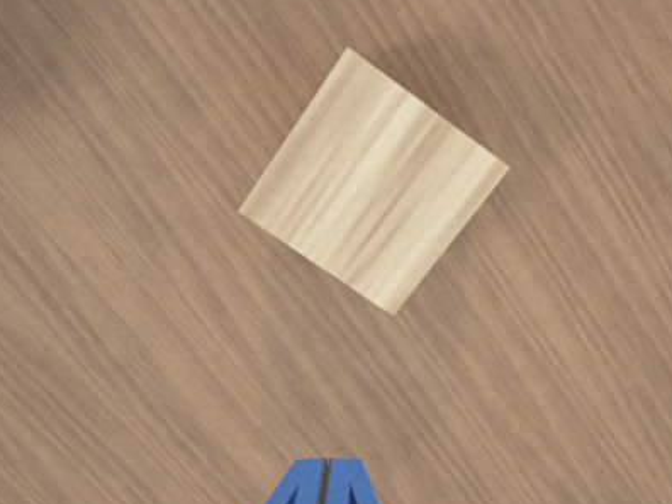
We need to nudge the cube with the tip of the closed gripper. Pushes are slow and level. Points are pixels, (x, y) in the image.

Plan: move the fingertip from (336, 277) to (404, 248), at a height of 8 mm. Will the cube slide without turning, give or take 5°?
No.
